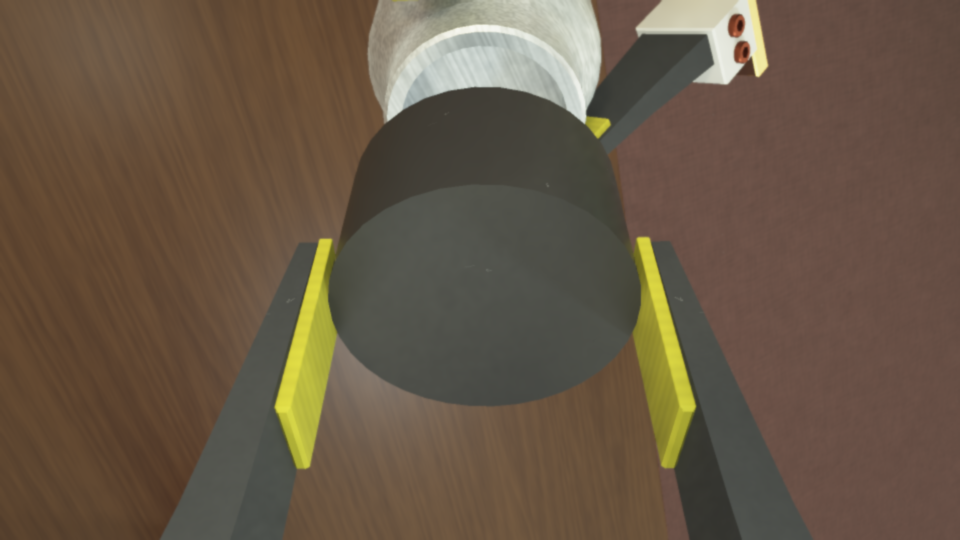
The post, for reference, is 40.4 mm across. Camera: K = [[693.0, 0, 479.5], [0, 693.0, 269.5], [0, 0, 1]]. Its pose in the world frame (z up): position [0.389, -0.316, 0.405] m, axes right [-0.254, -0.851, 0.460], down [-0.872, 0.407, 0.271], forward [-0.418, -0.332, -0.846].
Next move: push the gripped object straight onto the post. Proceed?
Yes. It's lined up and straight, so push it straight on.
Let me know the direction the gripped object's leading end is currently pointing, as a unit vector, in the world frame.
[0.27, -0.53, -0.80]
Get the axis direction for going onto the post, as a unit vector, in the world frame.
[0.28, -0.52, -0.81]
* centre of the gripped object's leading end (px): [484, 205]
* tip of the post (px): [484, 125]
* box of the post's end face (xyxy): [388, 31, 581, 203]
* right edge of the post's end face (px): [581, 124]
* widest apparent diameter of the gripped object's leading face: 262 px
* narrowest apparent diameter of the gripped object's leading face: 211 px
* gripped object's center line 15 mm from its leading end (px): [484, 263]
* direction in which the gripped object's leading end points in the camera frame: [0.01, -0.67, 0.74]
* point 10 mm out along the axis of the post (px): [484, 152]
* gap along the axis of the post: 26.4 mm
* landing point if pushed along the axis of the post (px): [484, 125]
